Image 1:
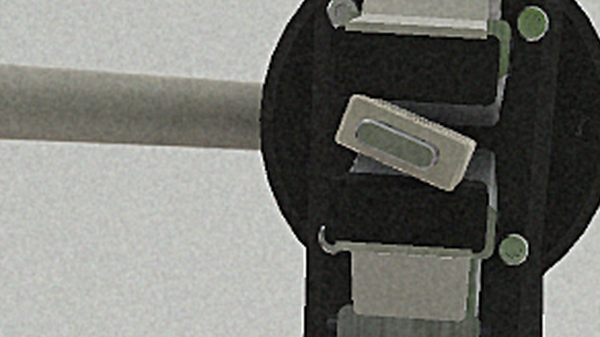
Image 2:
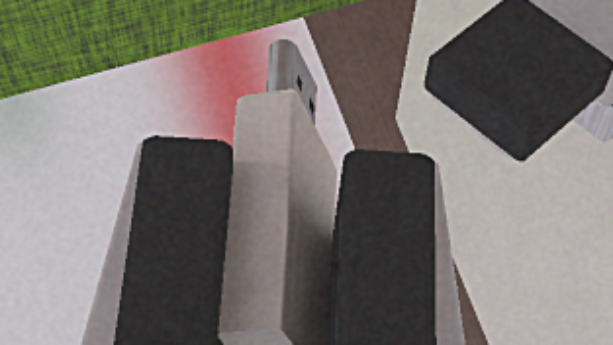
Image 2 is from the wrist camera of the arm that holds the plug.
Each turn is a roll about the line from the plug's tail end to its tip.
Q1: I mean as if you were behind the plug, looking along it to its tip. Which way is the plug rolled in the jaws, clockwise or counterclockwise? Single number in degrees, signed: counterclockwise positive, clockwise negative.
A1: 19

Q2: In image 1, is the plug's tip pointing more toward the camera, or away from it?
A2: toward
